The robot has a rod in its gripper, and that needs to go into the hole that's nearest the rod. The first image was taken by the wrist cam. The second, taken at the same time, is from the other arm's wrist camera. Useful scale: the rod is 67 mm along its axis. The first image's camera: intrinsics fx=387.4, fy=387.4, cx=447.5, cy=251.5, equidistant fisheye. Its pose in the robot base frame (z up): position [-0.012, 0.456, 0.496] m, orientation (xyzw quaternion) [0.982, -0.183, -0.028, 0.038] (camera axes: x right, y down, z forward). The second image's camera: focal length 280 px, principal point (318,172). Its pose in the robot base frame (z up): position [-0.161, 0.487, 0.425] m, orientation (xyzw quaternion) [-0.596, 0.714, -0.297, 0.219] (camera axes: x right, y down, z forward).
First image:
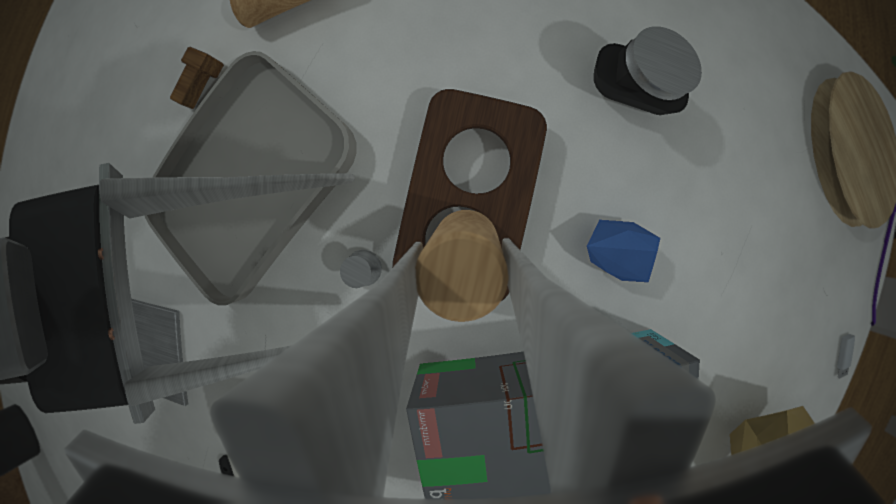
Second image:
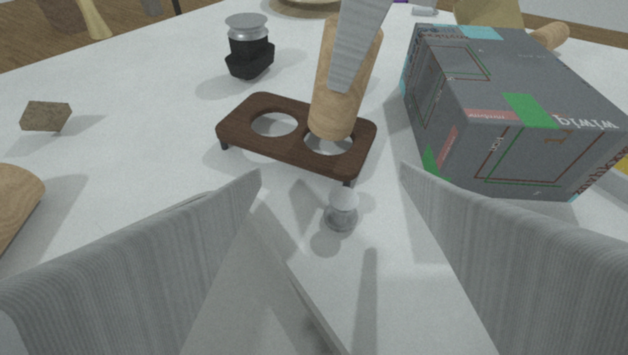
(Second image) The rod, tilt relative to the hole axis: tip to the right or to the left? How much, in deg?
Left, 7 deg
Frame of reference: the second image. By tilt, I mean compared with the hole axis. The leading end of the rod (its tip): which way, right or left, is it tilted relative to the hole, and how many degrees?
Left, 7°
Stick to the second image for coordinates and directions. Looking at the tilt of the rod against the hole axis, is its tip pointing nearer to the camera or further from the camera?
Further
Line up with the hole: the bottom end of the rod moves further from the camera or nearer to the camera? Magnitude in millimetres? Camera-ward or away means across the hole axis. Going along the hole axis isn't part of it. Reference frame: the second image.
Nearer, 4 mm
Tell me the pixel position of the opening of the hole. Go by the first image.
(458,240)
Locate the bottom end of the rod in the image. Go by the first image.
(466,240)
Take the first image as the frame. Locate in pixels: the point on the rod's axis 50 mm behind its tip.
(462,266)
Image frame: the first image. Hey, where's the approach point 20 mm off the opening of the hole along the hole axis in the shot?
(457,243)
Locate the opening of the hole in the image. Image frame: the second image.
(328,136)
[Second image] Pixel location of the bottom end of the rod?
(329,127)
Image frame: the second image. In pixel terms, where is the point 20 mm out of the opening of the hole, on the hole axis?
(330,111)
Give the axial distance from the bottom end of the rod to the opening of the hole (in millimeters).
5 mm
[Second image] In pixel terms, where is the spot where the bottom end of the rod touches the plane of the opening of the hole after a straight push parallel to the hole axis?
(329,133)
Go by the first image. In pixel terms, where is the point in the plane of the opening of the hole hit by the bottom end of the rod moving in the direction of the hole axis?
(466,240)
